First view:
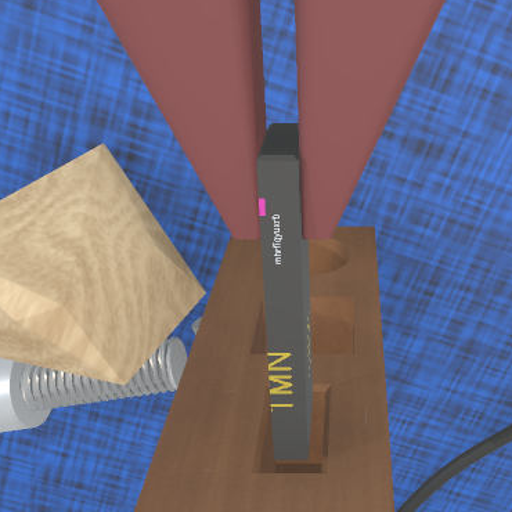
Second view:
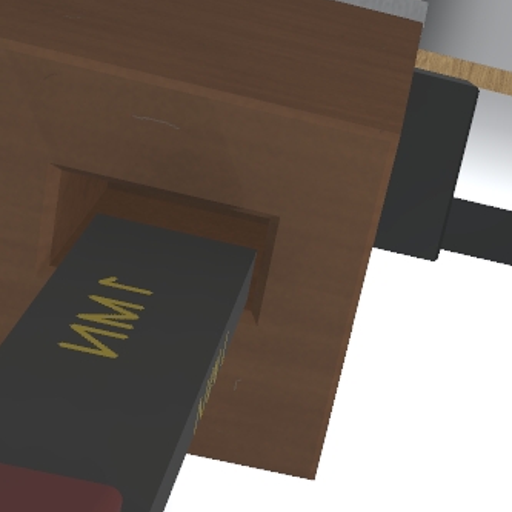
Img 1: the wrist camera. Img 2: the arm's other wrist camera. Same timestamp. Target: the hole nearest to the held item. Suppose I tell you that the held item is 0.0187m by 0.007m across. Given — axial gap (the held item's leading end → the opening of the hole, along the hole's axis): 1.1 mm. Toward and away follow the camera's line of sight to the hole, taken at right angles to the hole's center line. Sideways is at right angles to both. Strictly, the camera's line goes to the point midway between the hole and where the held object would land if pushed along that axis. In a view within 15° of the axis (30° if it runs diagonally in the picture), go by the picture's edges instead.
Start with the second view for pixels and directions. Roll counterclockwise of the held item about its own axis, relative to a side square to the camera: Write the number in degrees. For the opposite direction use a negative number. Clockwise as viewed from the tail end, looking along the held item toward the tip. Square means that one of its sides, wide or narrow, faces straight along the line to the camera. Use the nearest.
16.1
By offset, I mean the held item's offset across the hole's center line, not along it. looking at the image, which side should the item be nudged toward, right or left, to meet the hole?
left
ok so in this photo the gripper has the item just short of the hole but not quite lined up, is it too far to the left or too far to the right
too far to the right
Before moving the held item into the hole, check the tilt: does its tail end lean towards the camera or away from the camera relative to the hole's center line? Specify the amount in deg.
0.0 degrees
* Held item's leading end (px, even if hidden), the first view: (294,429)
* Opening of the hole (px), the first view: (294,425)
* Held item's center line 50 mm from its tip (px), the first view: (286,224)
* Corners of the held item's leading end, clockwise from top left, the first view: (285,402), (309,402), (304,459), (278,459)
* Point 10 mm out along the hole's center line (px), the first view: (293,389)
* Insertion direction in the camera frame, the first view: [0.00, 0.92, 0.39]
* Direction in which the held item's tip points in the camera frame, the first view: [0.00, 0.92, 0.39]
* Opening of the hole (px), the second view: (155,246)
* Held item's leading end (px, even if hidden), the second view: (175,254)
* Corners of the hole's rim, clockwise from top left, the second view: (57,174), (268,223), (248,315), (45,270)
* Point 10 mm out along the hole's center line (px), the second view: (131,288)
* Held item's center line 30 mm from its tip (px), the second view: (94,401)
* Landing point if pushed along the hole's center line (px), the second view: (177,249)
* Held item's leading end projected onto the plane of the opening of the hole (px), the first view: (294,433)
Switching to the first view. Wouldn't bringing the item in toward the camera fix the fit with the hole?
No
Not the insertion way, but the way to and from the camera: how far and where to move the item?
2.6 mm farther from the camera
